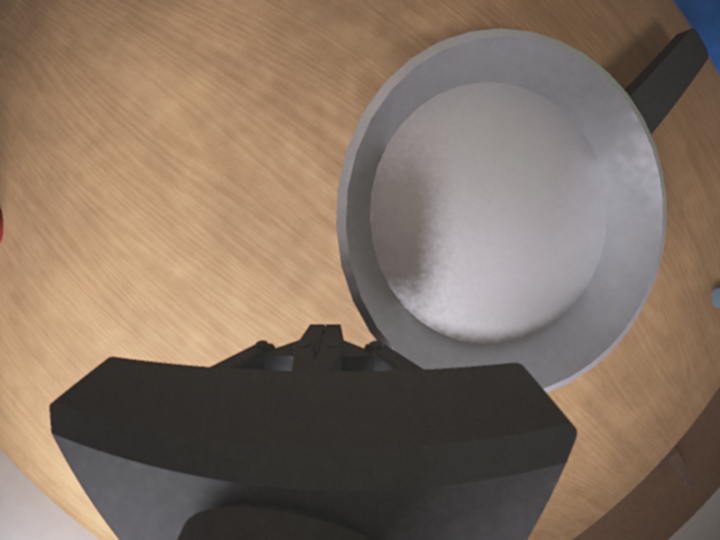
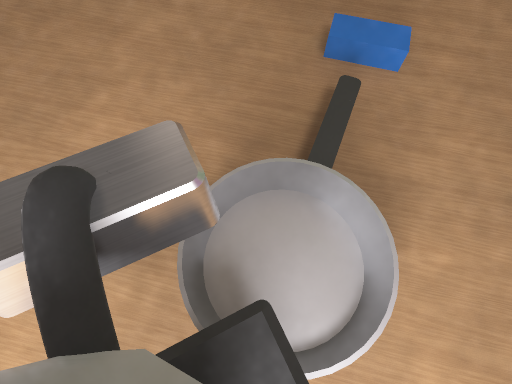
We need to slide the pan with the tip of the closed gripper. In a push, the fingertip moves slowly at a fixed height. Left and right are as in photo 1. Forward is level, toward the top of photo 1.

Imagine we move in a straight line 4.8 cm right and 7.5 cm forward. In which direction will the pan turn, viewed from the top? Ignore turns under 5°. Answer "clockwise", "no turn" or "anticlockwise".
clockwise
